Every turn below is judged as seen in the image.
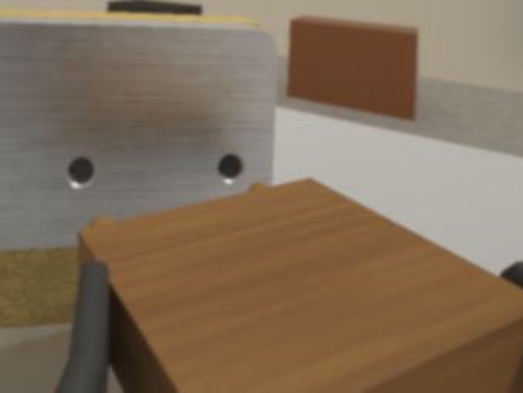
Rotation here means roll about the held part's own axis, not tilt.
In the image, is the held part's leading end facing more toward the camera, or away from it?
Away
